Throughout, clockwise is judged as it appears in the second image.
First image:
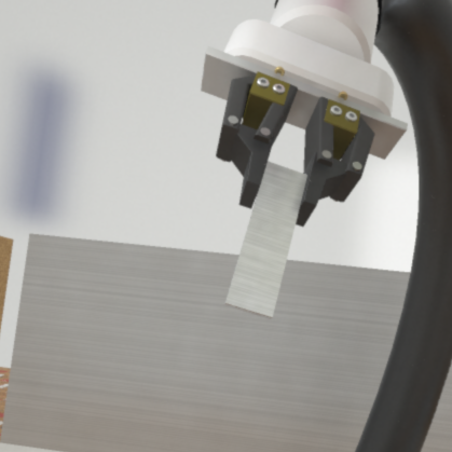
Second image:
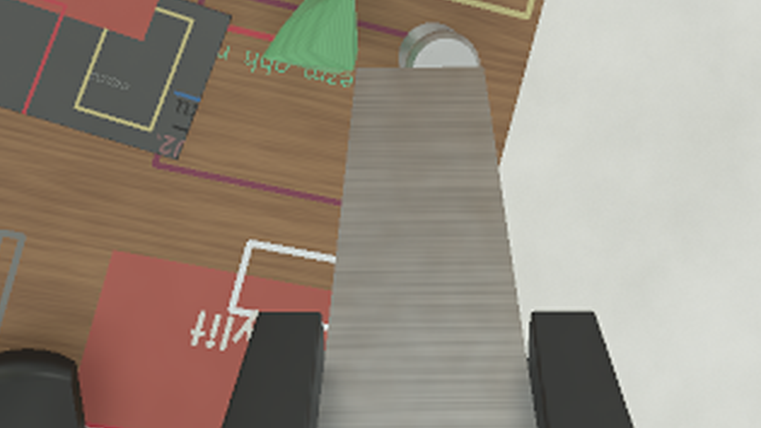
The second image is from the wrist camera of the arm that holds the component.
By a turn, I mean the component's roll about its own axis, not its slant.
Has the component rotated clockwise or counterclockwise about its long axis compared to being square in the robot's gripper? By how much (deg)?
0 degrees
